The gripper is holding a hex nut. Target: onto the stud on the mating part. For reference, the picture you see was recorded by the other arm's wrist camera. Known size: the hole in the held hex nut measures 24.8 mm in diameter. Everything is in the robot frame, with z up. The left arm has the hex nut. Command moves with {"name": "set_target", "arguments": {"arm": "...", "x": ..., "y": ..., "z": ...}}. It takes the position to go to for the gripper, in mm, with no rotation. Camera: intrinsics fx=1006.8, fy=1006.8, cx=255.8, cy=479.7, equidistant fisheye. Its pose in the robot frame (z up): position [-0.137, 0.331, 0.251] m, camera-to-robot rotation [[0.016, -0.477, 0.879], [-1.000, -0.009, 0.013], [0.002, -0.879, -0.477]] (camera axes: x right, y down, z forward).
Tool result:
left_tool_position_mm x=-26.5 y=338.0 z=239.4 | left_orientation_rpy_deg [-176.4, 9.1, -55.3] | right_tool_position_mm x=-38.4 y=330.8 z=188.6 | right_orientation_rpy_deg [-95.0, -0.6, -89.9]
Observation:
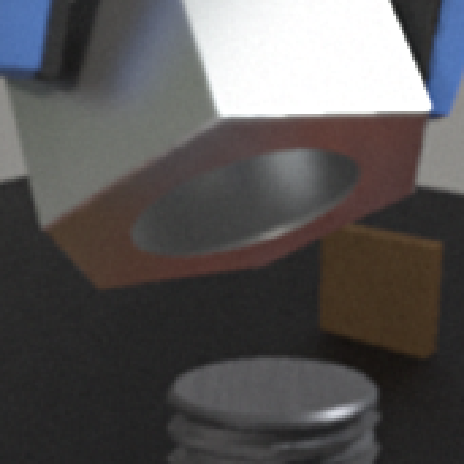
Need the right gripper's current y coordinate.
330.8 mm
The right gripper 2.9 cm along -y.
{"name": "set_target", "arguments": {"arm": "right", "x": -38.4, "y": 301.8, "z": 188.6}}
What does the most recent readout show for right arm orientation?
[-95.0, -0.6, -89.9]
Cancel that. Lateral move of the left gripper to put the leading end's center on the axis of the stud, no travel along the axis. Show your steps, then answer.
Now at x=-26.5 y=338.0 z=239.4
Move by x=1.2 y=-2.6 z=-0.1
x: -26.5 + 1.2 = -25.3
y: 338.0 - 2.6 = 335.4
z: 239.4 - 0.1 = 239.3
Answer: {"name": "set_target", "arguments": {"arm": "left", "x": -25.3, "y": 335.4, "z": 239.3}}
